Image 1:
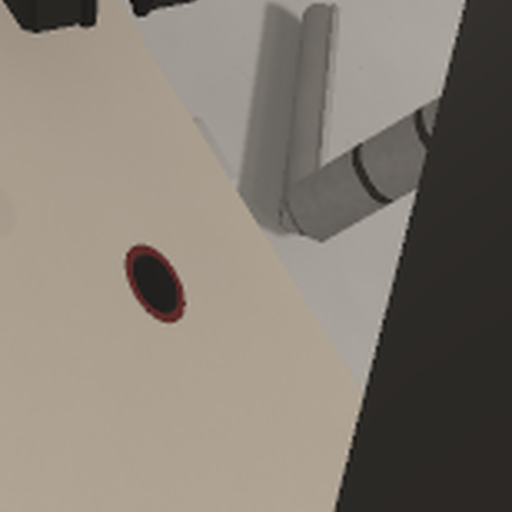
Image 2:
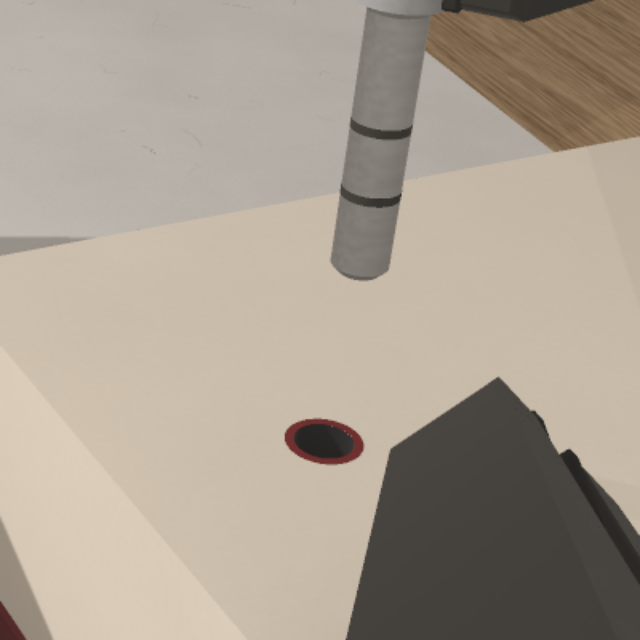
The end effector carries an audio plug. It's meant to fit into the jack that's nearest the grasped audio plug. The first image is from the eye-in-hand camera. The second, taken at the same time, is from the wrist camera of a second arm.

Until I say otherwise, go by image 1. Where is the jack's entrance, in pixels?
(155, 283)
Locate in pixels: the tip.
(301, 216)
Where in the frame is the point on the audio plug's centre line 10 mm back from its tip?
(381, 170)
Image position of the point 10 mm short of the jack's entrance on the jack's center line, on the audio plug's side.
(225, 238)
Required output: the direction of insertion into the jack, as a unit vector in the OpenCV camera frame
[-0.74, 0.55, 0.39]
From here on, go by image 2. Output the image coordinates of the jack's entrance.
(324, 441)
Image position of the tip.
(358, 271)
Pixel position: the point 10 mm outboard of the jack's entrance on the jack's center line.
(335, 366)
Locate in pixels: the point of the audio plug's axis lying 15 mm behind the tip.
(378, 141)
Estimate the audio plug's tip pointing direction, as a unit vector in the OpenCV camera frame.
[-0.07, 0.87, 0.49]
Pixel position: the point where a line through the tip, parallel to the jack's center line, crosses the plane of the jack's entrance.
(334, 426)
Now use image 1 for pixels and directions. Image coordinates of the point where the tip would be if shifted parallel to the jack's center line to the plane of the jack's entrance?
(153, 309)
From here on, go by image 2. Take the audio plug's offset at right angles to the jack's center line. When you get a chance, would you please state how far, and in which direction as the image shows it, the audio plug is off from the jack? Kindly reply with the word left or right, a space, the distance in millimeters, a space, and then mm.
right 0.9 mm
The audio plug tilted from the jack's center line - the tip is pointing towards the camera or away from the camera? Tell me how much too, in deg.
2.0° towards
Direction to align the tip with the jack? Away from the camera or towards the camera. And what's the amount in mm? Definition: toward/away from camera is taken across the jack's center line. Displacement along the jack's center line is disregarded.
3.4 mm towards
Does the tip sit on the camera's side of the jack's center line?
No
